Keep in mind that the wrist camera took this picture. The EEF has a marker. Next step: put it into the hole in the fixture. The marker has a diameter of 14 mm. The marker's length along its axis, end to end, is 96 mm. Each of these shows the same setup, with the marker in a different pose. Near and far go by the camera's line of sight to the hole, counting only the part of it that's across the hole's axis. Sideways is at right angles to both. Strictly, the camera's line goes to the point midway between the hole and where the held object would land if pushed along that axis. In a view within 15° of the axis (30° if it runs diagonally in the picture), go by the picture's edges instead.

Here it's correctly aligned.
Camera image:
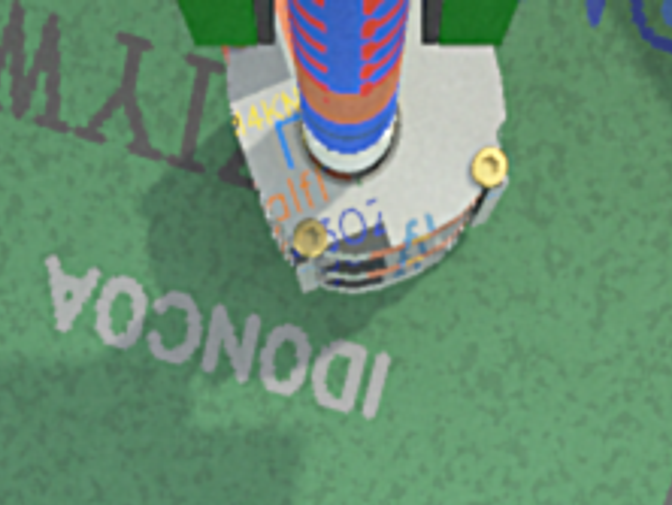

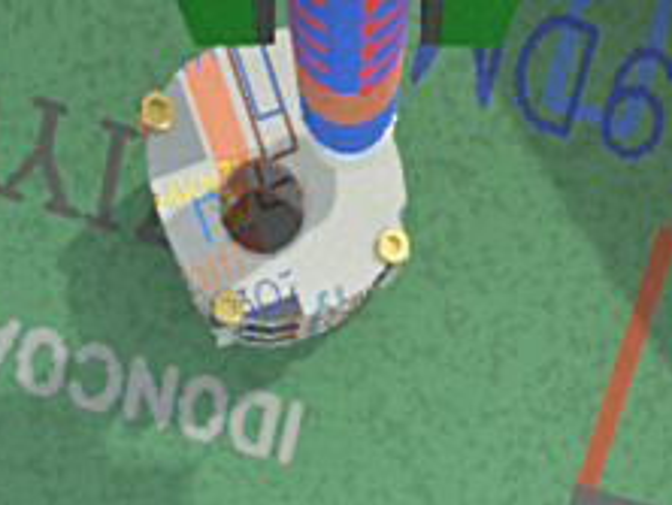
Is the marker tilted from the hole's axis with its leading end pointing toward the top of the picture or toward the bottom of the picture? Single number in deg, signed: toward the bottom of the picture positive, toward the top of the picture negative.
0
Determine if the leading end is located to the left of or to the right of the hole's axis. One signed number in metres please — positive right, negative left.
0.0133
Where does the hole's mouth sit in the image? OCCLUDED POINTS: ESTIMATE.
x=261, y=204

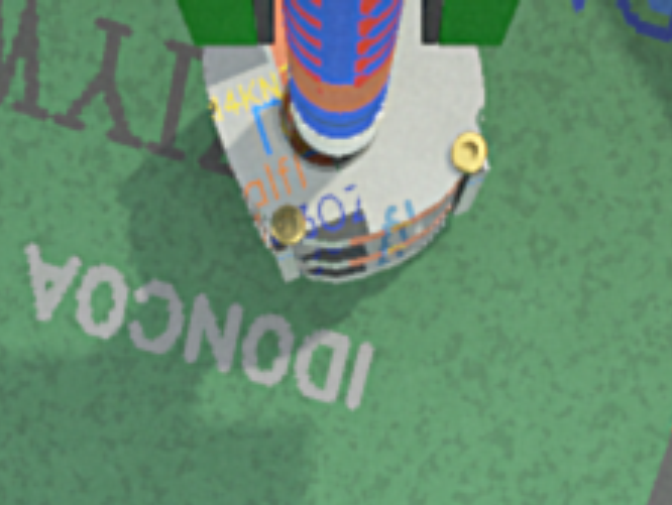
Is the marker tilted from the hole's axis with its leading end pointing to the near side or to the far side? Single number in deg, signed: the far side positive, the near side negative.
2
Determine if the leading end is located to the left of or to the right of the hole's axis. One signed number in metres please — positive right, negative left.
0.0018
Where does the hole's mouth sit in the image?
x=326, y=110

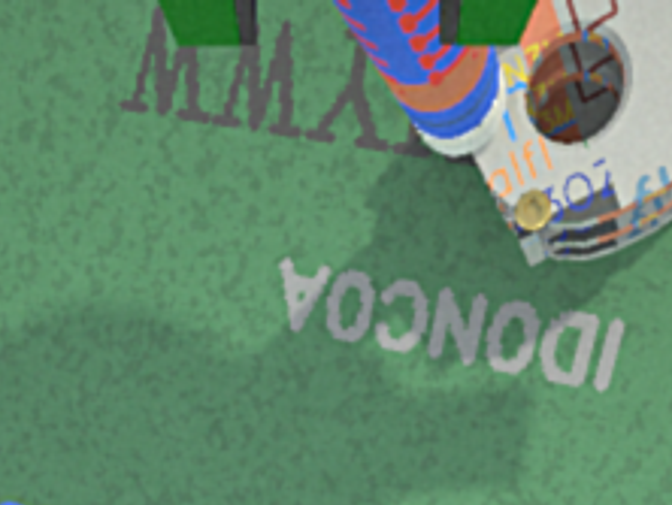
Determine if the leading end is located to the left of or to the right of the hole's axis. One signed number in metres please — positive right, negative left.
-0.0161
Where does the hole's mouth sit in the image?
x=573, y=86

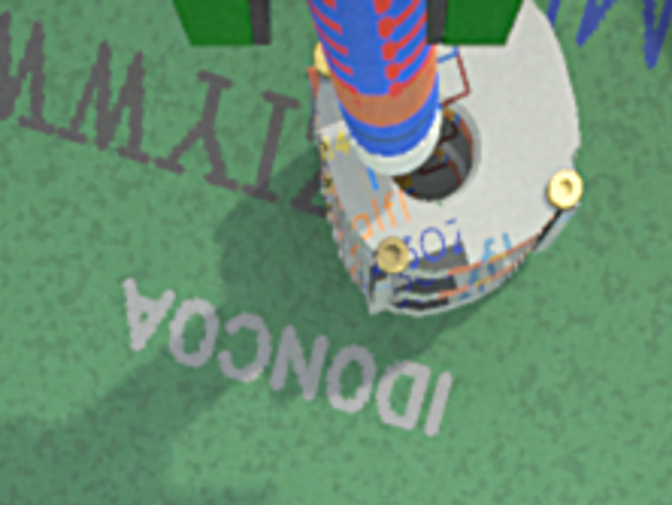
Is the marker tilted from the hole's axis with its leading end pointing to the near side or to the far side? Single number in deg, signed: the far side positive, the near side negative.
4
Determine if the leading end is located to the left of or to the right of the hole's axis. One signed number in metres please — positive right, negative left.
-0.0063
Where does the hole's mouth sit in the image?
x=430, y=150

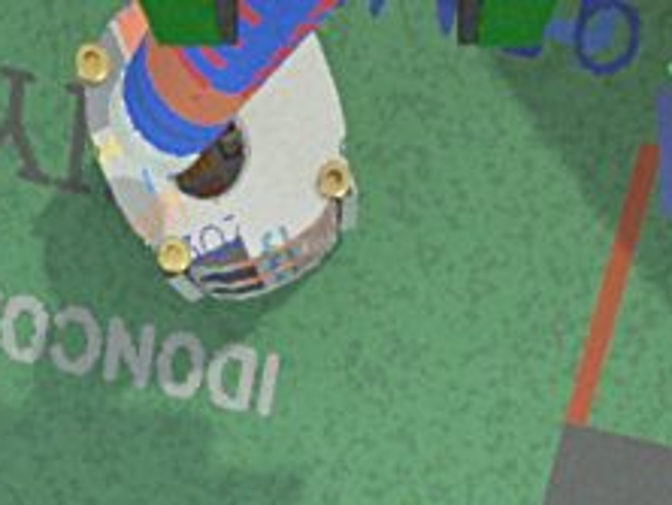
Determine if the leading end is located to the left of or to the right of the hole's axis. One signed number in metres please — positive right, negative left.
-0.0044
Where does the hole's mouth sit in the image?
x=200, y=149

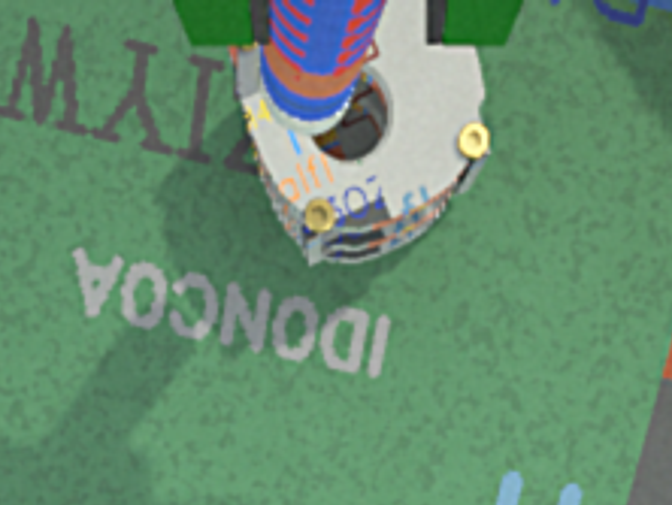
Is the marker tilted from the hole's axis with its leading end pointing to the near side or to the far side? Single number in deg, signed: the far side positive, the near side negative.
4
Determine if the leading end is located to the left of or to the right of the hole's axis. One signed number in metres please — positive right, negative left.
-0.0068
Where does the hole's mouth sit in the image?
x=346, y=113

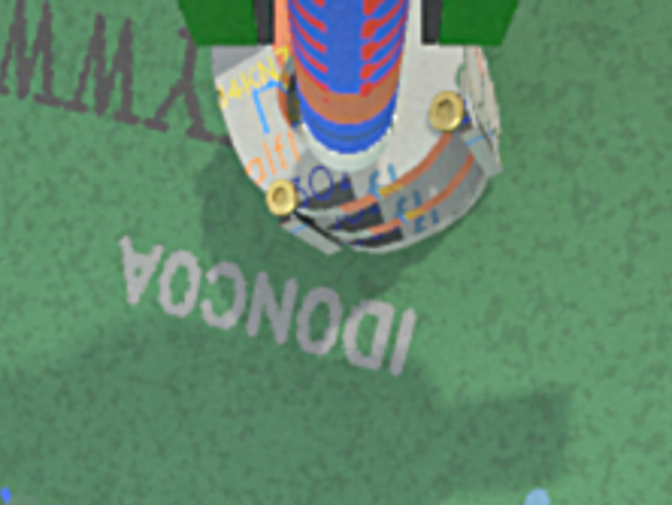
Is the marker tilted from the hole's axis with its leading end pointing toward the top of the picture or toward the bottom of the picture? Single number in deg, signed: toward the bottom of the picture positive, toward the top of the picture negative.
0
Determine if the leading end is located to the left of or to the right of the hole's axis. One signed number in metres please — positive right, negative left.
0.0087
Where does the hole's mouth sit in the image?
x=316, y=86
